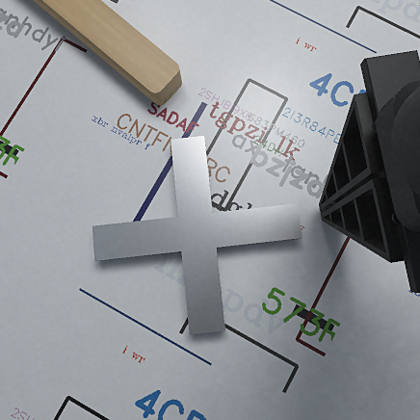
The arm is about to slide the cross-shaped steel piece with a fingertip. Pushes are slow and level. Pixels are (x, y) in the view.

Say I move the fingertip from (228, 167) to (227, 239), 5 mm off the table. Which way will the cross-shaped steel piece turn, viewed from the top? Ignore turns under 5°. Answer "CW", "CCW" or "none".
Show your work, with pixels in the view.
In the view, it goes mostly down.
The center of mass is at (197, 232).
The push's line passes right of the center of mass.
Pushing down, right of the center of mass, turns it clockwise.
Answer: CW
